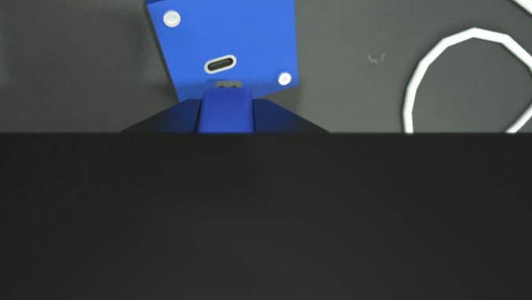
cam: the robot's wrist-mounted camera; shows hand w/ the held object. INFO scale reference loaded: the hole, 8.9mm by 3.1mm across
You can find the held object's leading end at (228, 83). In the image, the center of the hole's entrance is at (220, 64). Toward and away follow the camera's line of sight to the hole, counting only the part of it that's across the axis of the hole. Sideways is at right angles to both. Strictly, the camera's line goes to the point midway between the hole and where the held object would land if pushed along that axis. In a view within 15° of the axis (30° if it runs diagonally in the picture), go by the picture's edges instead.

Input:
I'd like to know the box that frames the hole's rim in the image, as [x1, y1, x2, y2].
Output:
[207, 57, 233, 70]
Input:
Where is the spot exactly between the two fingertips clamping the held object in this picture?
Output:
(227, 104)
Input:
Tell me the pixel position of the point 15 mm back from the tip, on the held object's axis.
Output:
(226, 116)
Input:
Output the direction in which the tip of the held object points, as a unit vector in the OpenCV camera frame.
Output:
[0.00, -0.62, 0.78]
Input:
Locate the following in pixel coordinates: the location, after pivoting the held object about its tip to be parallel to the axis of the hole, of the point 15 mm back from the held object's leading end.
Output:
(242, 113)
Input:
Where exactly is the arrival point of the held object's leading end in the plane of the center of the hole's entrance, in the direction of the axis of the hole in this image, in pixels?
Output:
(219, 67)
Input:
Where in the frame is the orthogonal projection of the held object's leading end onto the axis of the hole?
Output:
(228, 80)
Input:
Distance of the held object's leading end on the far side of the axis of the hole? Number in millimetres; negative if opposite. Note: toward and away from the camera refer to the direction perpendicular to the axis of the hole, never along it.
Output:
+0.9
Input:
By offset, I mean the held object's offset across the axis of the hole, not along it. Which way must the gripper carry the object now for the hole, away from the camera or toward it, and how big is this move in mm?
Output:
Toward the camera, 0.9 mm.
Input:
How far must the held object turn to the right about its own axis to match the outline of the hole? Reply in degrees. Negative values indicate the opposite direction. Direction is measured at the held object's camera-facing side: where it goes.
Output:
-8.6
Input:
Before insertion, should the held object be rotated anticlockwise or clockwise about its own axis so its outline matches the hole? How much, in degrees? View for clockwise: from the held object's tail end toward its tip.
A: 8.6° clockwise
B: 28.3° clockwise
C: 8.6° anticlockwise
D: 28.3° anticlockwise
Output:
C
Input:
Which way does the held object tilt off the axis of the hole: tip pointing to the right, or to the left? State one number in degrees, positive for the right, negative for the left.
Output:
+16.4
